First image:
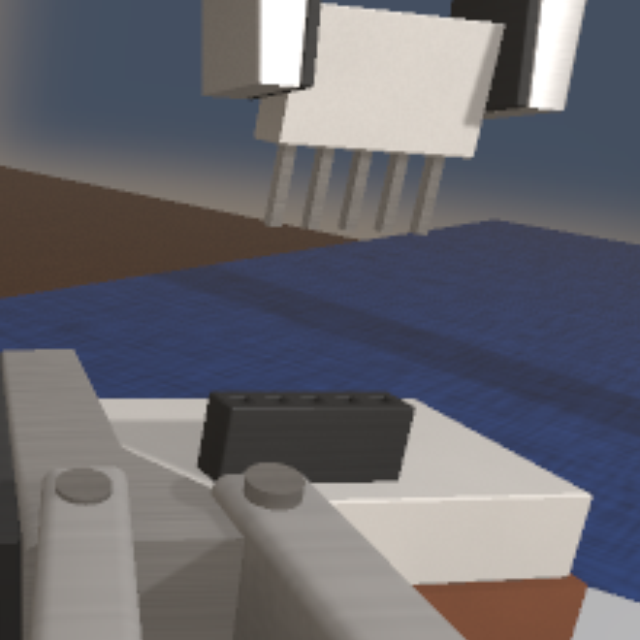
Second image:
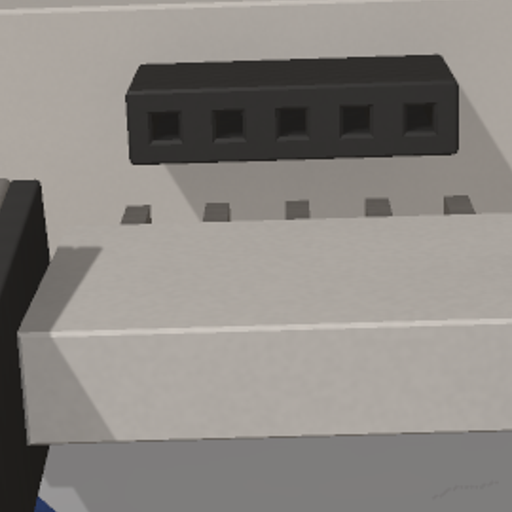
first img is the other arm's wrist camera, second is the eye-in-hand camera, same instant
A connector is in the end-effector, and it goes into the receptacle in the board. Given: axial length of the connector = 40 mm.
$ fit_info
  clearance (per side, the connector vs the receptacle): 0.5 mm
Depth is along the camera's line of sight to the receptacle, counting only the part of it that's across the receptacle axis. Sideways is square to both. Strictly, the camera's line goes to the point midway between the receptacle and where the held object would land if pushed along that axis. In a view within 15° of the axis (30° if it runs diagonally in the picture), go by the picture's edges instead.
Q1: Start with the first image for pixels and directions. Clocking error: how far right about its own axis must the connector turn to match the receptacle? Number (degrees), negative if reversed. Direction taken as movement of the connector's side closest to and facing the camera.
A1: 0
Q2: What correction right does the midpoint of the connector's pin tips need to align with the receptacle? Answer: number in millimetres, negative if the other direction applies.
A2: 0
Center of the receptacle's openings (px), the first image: (313, 398)
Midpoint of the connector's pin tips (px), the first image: (346, 229)
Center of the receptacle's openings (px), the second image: (292, 123)
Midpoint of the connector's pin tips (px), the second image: (297, 211)
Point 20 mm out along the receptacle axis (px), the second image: (295, 169)
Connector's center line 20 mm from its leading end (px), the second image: (299, 284)
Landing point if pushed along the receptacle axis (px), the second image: (293, 125)
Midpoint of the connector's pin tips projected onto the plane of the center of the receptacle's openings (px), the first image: (312, 398)
